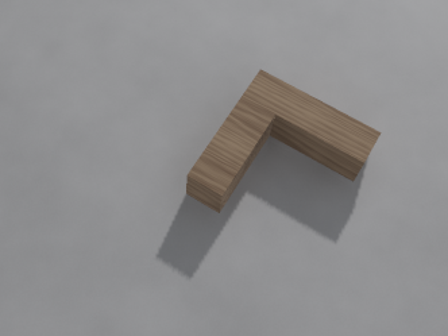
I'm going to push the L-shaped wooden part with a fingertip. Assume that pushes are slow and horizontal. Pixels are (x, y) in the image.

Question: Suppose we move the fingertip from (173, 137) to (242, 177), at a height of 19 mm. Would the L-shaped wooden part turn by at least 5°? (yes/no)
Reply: yes

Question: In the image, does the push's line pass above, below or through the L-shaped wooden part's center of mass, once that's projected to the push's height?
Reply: Below it

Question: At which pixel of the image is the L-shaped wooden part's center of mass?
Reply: (274, 137)

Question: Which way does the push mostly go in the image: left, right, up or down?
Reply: right
